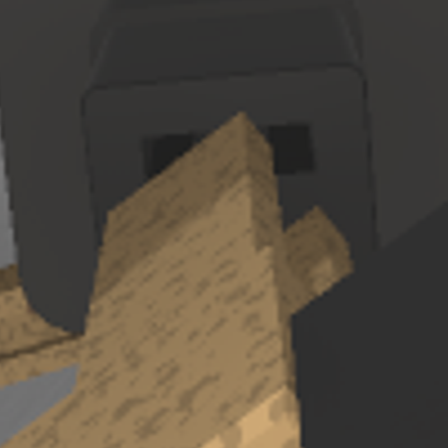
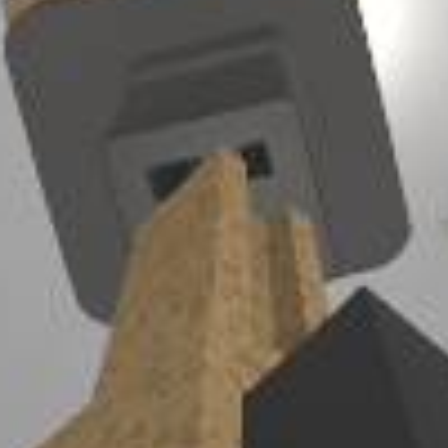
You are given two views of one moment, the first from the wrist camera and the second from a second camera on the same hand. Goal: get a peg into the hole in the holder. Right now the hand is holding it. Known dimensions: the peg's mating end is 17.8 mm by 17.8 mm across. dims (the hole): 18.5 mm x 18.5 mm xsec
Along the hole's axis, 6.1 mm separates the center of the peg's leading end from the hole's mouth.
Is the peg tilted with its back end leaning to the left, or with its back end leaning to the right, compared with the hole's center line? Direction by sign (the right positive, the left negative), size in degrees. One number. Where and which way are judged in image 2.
-1
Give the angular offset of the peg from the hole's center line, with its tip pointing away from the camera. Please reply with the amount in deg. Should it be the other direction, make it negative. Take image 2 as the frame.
0
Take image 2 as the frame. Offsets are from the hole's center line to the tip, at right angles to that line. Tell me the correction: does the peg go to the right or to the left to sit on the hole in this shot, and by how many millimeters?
To the left, 1 millimeter
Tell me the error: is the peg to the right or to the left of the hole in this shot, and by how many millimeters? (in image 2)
To the right, 1 millimeter
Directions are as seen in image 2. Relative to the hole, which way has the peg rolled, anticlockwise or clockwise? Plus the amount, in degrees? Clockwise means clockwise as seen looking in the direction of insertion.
33 deg anticlockwise
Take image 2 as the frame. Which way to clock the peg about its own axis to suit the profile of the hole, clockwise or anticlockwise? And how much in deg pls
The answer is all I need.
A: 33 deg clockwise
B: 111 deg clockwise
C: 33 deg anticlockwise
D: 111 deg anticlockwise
A
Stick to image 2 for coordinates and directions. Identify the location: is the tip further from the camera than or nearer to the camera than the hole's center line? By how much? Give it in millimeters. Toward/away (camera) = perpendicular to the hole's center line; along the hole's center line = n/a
0 mm
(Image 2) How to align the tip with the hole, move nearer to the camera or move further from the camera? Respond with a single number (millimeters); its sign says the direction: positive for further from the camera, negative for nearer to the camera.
0
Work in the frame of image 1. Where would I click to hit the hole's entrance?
(234, 212)
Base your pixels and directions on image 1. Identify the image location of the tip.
(227, 226)
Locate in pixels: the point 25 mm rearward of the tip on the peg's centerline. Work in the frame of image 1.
(230, 301)
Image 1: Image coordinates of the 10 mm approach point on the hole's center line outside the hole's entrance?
(234, 238)
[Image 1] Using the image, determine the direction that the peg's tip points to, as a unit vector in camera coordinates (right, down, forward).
[-0.01, -0.27, 0.96]
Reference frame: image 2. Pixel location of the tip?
(225, 224)
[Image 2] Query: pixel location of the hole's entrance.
(220, 211)
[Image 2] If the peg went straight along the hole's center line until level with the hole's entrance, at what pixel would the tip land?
(225, 211)
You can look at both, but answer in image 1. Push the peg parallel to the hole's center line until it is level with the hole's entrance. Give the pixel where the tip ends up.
(227, 210)
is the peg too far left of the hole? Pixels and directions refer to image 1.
yes
